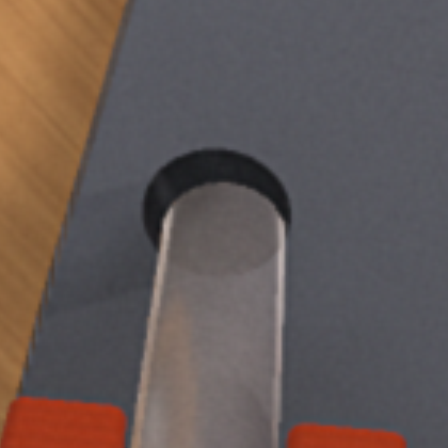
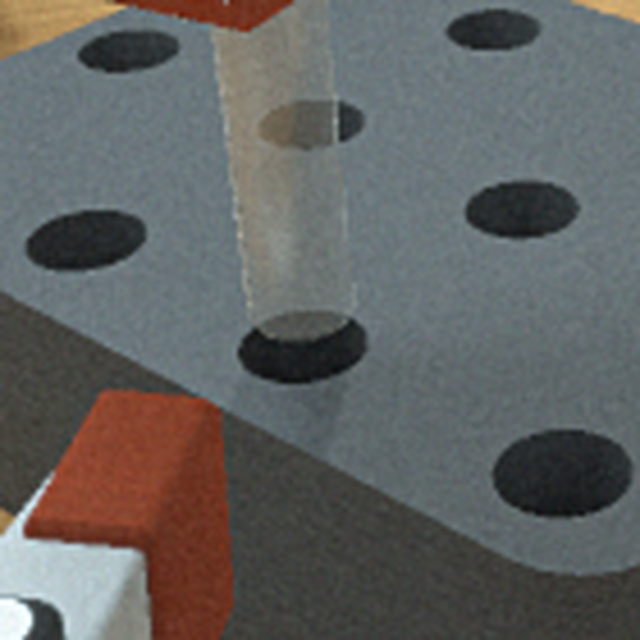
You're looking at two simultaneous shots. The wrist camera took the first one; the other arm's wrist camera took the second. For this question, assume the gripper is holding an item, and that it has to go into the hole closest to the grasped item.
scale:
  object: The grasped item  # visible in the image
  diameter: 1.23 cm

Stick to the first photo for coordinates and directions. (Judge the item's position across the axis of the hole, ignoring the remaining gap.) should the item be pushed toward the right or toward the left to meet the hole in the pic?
toward the left
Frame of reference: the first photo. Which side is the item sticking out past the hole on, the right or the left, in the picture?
right
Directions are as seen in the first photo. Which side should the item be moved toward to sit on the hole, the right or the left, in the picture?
left
